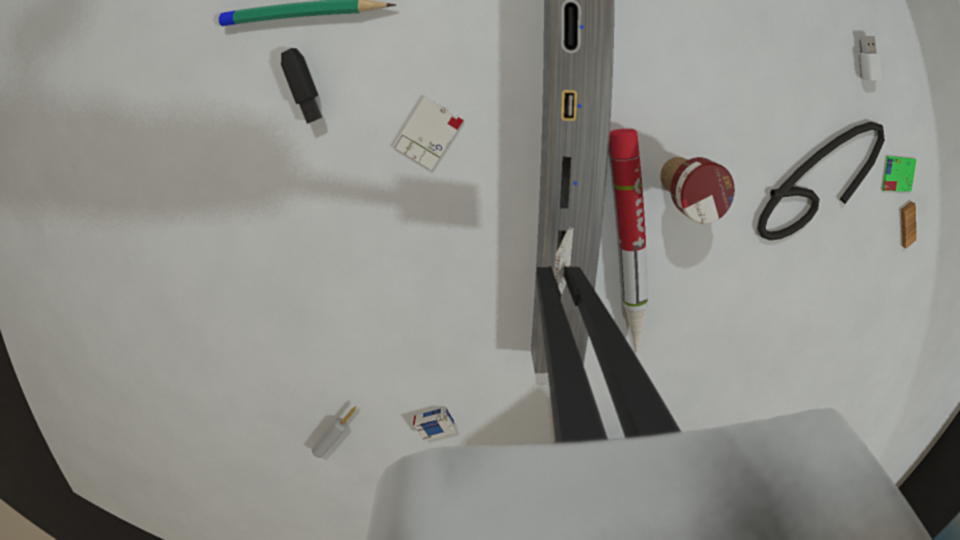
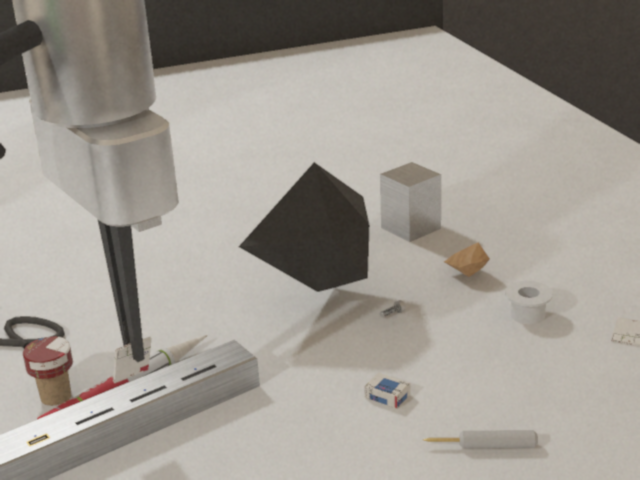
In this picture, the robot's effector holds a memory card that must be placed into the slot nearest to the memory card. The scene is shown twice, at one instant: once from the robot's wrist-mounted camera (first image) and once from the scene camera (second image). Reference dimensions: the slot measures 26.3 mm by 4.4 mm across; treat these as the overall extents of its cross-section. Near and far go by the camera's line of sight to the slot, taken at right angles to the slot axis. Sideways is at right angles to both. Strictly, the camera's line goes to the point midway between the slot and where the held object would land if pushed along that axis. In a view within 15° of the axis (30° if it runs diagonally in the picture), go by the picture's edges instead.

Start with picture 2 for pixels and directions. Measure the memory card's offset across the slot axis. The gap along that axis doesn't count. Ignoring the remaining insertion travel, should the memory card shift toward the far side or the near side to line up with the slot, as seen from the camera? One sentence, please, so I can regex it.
It should shift toward the far side.
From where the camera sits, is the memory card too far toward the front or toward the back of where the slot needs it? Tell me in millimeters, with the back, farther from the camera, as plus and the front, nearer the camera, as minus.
-3 mm
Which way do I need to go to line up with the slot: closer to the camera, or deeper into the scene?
Deeper into the scene.
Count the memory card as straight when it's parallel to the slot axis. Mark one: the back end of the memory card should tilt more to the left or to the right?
left
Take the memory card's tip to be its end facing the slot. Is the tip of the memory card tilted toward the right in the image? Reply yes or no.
no
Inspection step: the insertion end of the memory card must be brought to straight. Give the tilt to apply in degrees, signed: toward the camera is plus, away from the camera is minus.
19°
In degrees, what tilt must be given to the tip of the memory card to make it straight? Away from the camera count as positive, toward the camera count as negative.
-19°
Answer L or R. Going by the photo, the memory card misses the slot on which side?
L
